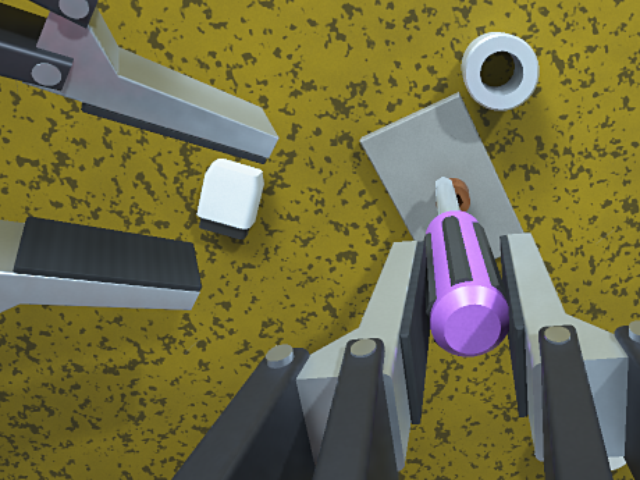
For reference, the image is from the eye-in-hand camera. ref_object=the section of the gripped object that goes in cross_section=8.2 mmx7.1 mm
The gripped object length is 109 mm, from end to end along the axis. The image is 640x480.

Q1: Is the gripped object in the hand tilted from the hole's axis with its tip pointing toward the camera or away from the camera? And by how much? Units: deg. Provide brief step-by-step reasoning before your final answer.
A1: If it were straight, the gripped object would be seen about 19° from end-on
It's seen about 18° from end-on
Its rear end leans 19 - 18 = 1° toward the camera, so its tip points away from the camera
=> 1 deg away
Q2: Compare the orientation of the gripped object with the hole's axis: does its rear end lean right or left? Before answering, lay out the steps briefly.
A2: Tip at [443, 184]
50 mm back along its center line: [452, 228]
If it were straight, that would be at [444, 232]
The difference has a component of 8.5 px right
At about 2.92 px/mm, that's 8.5 / 2.92 = 2.9 mm
Its rear end leans asin(2.9 / 50) = 3° that way, so its tip points left
=> Right
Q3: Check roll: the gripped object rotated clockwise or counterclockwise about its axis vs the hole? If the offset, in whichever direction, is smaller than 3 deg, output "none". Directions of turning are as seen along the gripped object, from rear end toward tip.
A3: Clockwise
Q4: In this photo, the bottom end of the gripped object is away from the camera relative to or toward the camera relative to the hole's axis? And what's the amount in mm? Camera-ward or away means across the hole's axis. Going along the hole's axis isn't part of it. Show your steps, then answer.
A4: Tip at [443, 184], hole at [453, 201]
Gap along the axis ≈ 2.2 mm
Pushed straight in, it lands at [443, 183]
Its miss has a component of 19.0 px toward the camera
Scale that way ≈ 2.1 px/mm
Offset = 19.0 / 2.1 = 9.0 mm
=> 9.0 mm toward
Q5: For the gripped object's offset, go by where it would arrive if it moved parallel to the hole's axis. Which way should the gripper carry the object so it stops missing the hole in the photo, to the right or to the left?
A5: It should carry it to the right.
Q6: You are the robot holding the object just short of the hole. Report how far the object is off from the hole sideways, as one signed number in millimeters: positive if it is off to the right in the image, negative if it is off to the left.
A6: -3.9 mm
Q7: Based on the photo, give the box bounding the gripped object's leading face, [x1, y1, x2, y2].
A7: [436, 177, 450, 192]
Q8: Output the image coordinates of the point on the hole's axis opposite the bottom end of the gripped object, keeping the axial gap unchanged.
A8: [453, 203]
